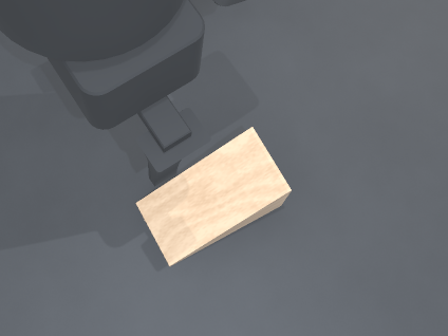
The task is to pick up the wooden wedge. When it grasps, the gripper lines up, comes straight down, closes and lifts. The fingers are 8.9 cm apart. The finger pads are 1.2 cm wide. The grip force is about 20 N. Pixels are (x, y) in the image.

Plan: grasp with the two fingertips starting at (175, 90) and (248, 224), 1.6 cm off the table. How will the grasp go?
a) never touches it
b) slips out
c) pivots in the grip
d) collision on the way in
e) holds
e
